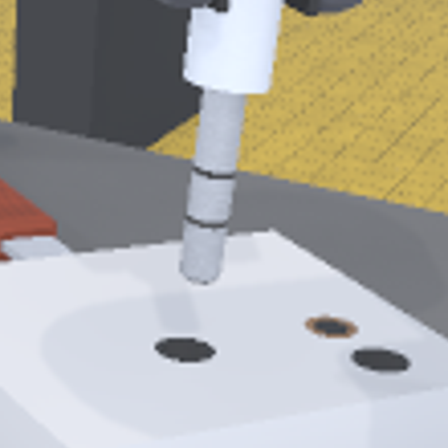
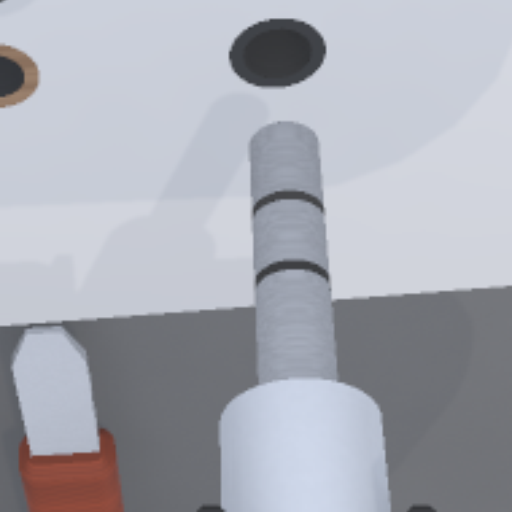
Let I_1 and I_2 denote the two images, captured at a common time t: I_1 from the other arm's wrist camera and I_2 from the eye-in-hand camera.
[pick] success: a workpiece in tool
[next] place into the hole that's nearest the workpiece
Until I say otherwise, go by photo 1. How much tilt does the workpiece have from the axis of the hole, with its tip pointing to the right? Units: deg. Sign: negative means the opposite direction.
-3

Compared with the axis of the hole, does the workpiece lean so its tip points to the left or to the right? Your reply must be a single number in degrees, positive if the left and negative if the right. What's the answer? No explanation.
3

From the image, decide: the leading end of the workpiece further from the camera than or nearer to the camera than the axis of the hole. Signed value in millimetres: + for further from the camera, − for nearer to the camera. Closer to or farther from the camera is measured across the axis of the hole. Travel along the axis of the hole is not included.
-0.6

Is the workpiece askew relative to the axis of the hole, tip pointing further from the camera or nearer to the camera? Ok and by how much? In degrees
Nearer, 2 degrees

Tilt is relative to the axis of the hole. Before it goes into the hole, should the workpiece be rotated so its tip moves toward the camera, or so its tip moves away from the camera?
It should be rotated so its tip moves away from the camera.

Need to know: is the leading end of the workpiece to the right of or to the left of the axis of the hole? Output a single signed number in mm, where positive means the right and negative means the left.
1.1

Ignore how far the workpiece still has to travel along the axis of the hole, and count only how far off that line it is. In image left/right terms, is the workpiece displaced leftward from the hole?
No

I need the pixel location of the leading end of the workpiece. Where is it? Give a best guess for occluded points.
(198, 278)

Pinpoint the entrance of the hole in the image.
(185, 349)

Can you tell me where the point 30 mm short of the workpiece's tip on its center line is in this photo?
(226, 81)

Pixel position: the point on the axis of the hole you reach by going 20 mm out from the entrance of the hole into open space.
(196, 226)

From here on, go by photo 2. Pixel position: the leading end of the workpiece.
(283, 137)

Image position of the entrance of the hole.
(277, 53)

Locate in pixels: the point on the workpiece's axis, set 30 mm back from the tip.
(300, 422)

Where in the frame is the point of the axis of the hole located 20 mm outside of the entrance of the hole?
(299, 211)

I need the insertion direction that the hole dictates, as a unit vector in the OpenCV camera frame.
[-0.06, -0.74, 0.67]

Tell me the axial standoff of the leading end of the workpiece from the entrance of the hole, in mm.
12.0 mm

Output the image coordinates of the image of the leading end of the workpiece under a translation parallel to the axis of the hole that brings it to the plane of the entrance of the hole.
(271, 46)

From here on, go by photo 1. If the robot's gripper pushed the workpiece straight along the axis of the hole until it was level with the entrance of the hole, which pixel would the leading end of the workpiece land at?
(192, 351)
